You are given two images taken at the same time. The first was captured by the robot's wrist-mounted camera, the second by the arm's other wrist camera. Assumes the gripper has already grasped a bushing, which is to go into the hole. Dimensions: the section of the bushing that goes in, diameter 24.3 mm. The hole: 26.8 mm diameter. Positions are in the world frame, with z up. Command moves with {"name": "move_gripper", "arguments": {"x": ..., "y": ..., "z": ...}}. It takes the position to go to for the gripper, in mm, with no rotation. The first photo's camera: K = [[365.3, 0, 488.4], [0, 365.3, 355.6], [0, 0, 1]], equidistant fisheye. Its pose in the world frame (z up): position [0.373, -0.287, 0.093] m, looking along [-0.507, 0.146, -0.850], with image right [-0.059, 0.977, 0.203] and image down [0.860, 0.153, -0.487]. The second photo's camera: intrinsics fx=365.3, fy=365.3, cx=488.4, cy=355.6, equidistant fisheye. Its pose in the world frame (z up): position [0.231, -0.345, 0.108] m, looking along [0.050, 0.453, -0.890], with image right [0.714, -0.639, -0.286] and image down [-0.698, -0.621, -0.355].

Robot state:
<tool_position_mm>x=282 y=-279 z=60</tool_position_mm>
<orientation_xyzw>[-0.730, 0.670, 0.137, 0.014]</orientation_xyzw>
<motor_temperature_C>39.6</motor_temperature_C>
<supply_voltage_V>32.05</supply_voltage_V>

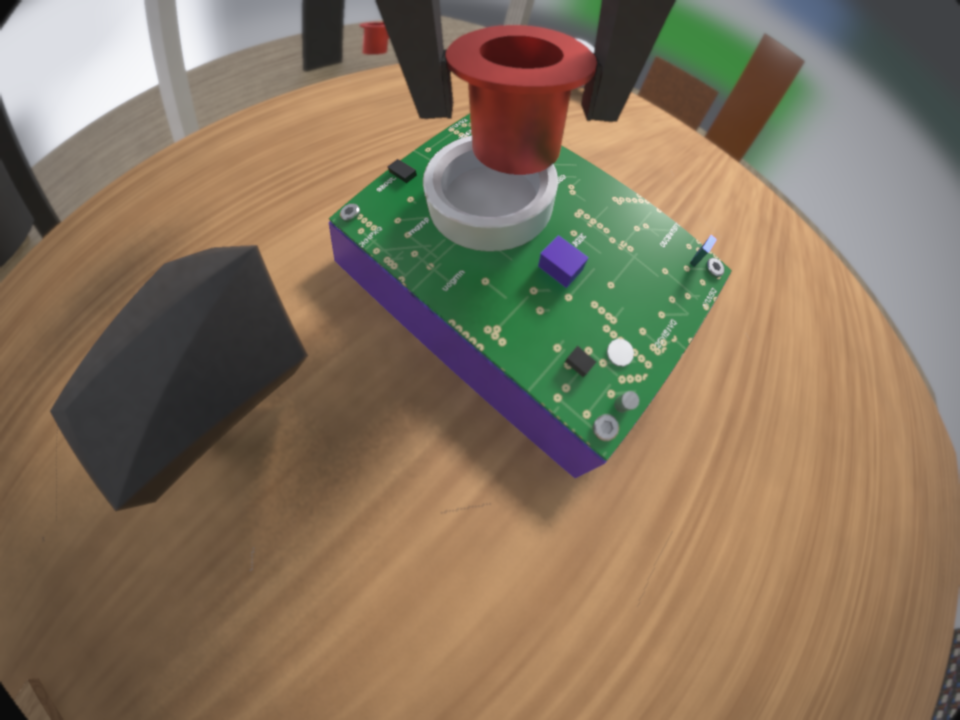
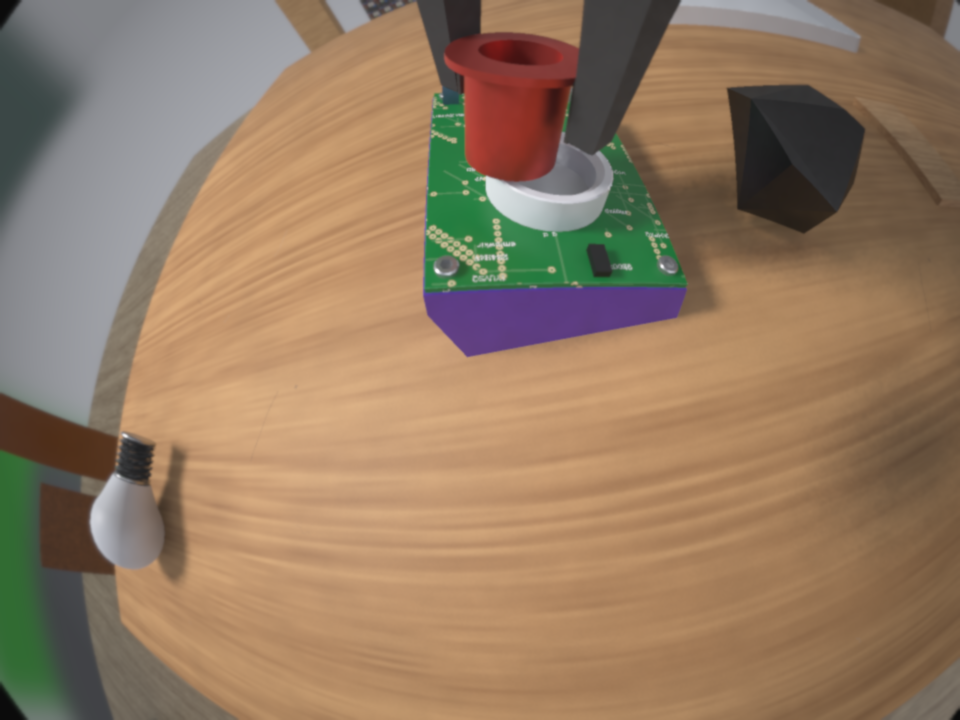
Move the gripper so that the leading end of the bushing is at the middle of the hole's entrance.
{"name": "move_gripper", "arguments": {"x": 291, "y": -284, "z": 54}}
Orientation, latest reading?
[-0.730, 0.670, 0.137, 0.014]
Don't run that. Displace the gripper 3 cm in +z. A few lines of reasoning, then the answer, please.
Now at x=282 y=-279 z=60
Move by x=0 y=0 z=30
x: 282 + 0 = 282
y: -279 + 0 = -279
z: 60 + 30 = 90
Answer: {"name": "move_gripper", "arguments": {"x": 282, "y": -279, "z": 90}}
